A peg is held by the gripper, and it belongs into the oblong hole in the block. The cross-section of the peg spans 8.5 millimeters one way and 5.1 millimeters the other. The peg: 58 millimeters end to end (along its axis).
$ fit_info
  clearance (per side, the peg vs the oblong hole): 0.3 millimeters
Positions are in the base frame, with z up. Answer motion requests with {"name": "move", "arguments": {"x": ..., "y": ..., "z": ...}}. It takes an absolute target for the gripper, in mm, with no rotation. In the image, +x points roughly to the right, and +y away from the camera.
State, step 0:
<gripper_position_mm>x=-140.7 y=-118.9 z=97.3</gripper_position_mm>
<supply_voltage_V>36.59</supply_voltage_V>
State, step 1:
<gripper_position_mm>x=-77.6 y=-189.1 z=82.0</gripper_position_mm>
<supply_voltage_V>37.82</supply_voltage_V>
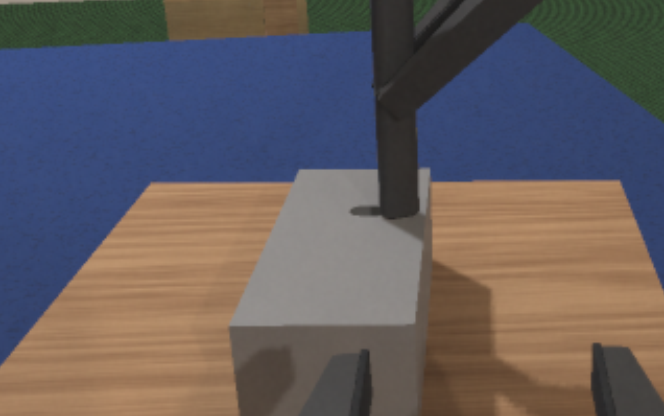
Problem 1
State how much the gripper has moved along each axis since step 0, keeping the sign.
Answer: x=63.1 y=-70.2 z=-15.3
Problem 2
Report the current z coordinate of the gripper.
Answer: 82.0
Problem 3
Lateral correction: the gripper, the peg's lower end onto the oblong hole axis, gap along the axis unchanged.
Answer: {"name": "move", "arguments": {"x": -83.9, "y": -186.5, "z": 82.0}}
